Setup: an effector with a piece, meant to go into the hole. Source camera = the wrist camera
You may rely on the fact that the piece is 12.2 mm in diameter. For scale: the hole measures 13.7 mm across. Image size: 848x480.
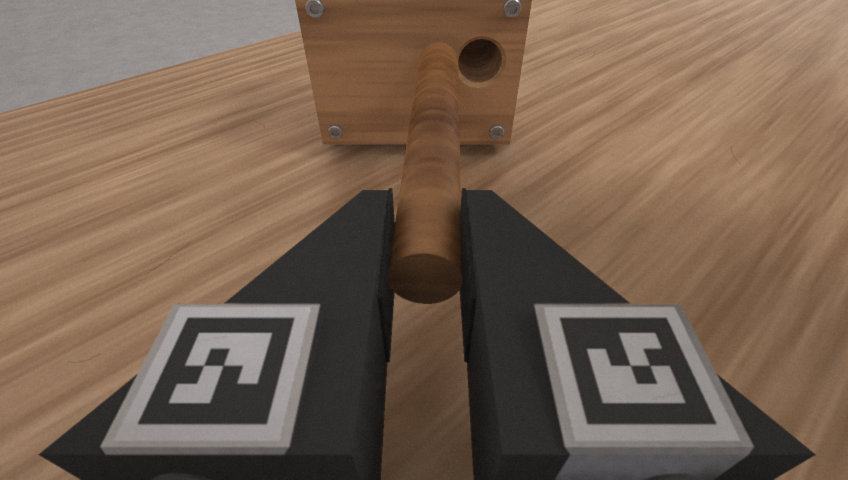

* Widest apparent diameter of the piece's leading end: 40 px
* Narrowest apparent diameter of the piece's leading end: 39 px
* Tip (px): [438, 62]

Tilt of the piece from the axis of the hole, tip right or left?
Right

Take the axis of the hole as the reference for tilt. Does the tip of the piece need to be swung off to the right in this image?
No.

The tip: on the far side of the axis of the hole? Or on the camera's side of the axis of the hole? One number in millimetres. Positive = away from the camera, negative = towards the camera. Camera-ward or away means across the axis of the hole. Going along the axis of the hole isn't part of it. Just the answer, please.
-3.1

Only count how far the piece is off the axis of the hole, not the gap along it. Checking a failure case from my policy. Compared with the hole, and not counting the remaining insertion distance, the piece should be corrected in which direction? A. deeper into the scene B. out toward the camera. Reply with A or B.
A

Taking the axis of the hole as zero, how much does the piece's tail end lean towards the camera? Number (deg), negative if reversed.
2

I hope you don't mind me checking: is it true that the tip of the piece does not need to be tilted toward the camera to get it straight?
No
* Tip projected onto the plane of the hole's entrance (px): [438, 60]

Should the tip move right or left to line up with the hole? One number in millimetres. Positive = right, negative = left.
12.8

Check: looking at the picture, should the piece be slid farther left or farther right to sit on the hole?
Farther right
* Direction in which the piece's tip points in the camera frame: [0.04, -0.69, 0.72]
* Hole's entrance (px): [480, 63]
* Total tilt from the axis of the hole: 3°
